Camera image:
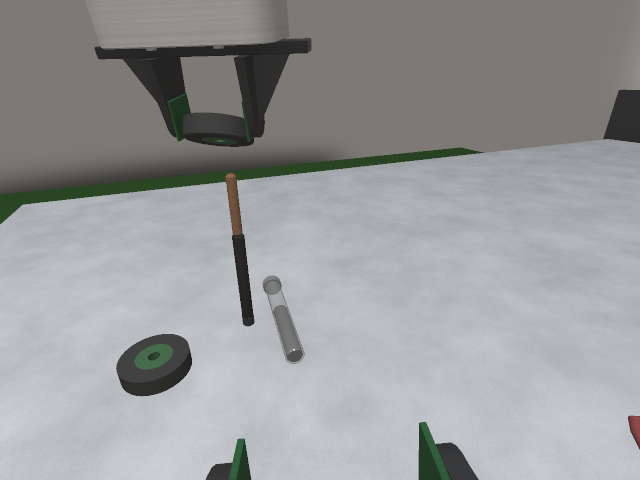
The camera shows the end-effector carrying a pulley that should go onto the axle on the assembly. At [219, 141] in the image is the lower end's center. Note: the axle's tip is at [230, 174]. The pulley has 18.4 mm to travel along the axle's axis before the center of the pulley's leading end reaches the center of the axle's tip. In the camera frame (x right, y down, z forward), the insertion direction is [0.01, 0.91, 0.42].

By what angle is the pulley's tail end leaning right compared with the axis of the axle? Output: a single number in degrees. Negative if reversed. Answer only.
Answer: 8

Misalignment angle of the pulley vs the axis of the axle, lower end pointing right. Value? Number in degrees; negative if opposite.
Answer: -8

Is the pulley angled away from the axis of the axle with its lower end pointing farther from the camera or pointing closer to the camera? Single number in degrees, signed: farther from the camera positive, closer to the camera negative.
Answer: -18

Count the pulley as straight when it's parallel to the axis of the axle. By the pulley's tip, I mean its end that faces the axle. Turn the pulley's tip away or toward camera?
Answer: away

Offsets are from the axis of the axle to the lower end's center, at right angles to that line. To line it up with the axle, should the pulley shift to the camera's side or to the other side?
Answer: the camera's side
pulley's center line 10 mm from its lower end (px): [219, 124]
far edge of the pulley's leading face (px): [218, 146]
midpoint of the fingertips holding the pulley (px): [219, 136]
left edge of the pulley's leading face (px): [183, 137]
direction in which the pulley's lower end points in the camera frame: [-0.04, 0.99, 0.09]
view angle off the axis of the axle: 76 deg
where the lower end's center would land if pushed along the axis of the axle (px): [223, 171]
